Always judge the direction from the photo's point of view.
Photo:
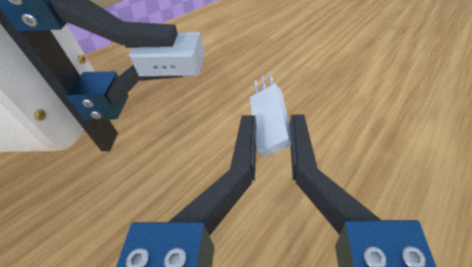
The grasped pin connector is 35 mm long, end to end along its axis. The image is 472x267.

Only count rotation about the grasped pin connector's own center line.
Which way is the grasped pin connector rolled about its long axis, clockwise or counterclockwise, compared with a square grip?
counterclockwise
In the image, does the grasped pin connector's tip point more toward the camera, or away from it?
away
